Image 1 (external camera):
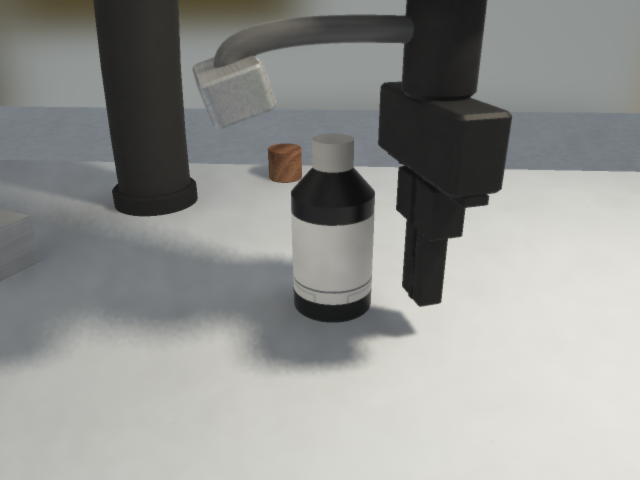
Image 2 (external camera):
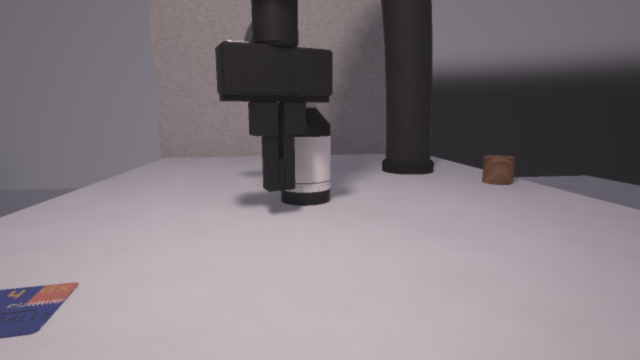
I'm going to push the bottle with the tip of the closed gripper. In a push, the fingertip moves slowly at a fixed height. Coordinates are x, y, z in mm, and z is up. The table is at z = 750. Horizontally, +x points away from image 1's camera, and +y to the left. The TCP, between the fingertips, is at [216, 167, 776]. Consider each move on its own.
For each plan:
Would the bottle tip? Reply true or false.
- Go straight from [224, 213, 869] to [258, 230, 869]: true
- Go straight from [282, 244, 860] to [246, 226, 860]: true
